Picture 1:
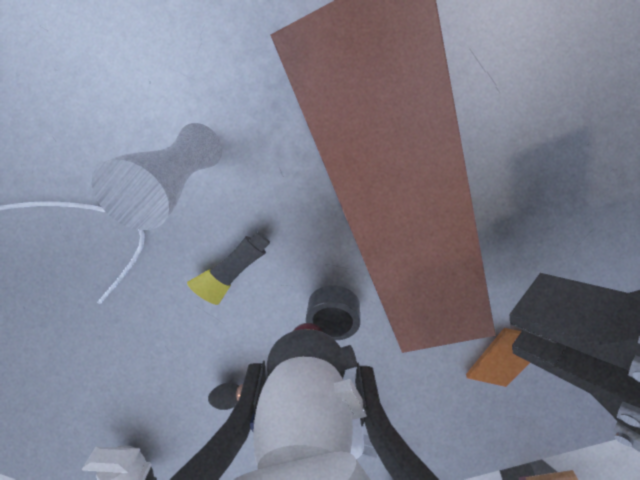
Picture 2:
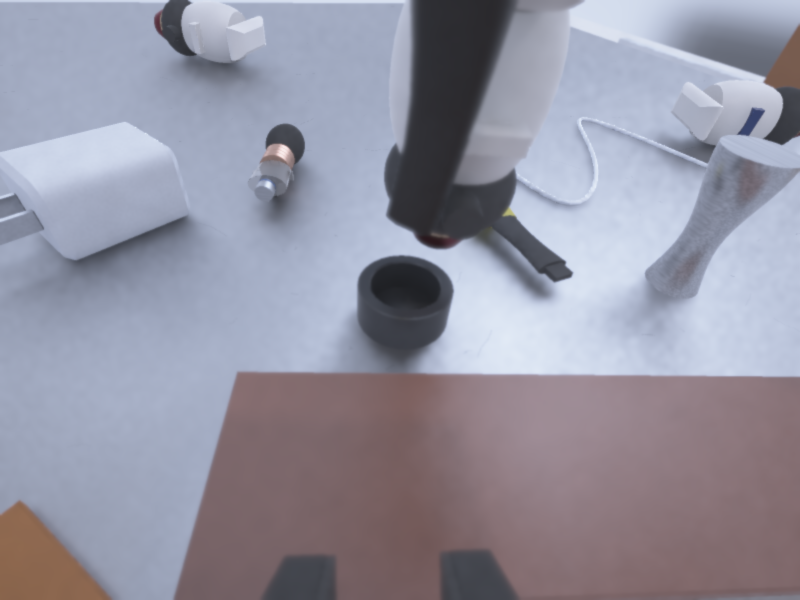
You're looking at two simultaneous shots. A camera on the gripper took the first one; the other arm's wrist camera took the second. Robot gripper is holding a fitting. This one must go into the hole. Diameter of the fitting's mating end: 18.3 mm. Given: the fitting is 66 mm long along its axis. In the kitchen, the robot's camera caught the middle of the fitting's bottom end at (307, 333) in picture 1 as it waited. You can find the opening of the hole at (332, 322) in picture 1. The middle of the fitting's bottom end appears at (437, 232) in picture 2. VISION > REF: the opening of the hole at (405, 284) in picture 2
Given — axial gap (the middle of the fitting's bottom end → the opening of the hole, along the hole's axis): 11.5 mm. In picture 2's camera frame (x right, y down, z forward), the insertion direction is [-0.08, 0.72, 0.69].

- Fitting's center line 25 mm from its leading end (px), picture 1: (305, 382)
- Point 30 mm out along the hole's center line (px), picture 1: (328, 377)
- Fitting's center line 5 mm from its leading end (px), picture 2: (440, 218)
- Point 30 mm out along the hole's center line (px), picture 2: (417, 184)
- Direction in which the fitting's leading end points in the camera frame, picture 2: [-0.11, 0.64, 0.76]
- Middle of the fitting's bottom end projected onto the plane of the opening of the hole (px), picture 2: (431, 266)
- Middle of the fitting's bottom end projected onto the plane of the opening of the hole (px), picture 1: (310, 315)
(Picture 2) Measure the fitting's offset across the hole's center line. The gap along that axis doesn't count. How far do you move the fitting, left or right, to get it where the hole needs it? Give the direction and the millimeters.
6.4 mm left
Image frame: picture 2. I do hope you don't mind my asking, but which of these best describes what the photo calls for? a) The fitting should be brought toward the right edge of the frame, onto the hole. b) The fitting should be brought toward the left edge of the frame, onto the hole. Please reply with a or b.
b
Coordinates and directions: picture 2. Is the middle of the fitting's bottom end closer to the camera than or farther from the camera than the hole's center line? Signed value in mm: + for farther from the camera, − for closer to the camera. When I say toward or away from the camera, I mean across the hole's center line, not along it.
9.5
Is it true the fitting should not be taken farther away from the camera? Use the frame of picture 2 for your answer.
Yes
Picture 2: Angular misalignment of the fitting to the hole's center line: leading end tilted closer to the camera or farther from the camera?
Farther
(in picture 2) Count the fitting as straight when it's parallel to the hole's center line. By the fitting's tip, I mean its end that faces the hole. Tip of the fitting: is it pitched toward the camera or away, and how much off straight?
Away, 6°
